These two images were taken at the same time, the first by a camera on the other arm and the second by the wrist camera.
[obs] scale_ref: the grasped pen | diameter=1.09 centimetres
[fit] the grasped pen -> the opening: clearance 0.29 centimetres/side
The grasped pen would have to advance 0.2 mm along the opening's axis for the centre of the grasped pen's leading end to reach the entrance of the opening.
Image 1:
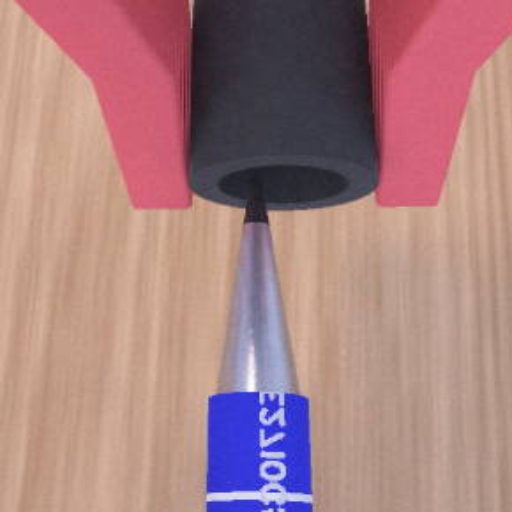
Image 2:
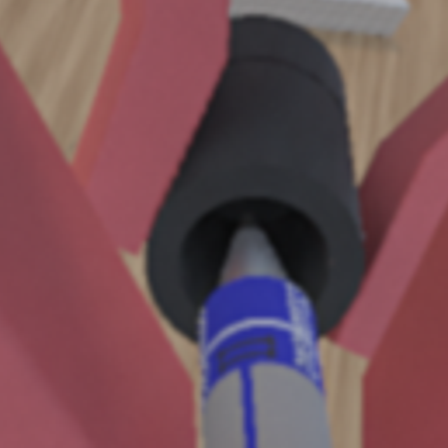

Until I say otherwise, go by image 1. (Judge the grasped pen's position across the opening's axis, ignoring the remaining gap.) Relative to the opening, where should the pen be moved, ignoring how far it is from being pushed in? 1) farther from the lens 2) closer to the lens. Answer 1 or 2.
1
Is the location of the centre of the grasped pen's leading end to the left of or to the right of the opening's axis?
Left
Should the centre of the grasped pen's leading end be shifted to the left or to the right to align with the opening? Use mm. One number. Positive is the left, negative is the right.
-3.4
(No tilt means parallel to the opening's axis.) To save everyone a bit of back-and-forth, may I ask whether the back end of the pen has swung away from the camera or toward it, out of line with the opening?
Toward
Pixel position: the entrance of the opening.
x=283, y=185
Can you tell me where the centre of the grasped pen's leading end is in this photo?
x=255, y=175
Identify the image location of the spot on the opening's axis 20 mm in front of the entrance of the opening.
x=286, y=350
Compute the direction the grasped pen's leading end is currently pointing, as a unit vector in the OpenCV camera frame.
[0.01, -0.87, 0.50]
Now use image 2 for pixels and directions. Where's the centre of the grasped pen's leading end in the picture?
x=247, y=217
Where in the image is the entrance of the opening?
x=254, y=265
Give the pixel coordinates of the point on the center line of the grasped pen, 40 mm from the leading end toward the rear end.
x=263, y=400
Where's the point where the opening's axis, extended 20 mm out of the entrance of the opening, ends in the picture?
x=254, y=360
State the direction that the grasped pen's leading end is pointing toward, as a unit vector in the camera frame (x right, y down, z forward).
[0.01, -0.56, 0.83]
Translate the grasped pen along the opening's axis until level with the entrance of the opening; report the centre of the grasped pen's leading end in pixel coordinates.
x=247, y=217
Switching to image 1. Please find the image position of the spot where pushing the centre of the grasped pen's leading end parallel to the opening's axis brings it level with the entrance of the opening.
x=255, y=174
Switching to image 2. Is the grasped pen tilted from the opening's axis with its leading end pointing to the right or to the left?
Left
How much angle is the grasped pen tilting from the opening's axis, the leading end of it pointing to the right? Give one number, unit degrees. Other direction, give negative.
-2
